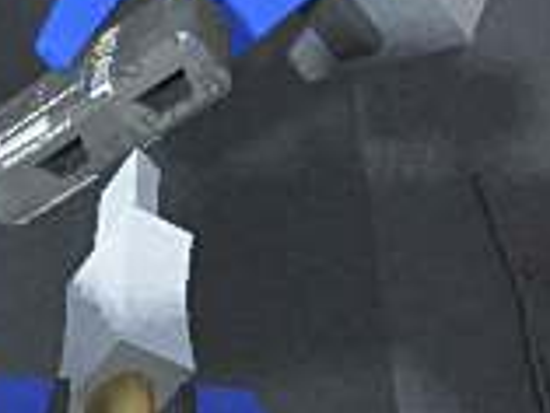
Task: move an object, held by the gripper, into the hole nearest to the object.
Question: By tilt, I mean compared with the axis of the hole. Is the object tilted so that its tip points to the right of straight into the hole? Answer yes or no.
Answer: no
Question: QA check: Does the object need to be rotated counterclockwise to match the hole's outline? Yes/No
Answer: No
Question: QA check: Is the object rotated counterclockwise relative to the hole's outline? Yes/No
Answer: Yes
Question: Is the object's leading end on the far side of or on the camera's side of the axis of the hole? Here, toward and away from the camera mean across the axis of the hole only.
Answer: camera's side
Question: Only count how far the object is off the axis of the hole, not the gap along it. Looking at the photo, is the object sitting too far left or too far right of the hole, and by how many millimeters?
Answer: Too far left, 3.7 mm
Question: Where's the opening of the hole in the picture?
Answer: x=167, y=94
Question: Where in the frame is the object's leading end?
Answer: x=133, y=176
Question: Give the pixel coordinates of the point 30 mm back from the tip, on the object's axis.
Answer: x=122, y=345
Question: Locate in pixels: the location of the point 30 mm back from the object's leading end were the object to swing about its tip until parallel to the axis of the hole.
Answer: x=111, y=344
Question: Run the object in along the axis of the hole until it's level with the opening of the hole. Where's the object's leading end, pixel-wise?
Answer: x=146, y=82
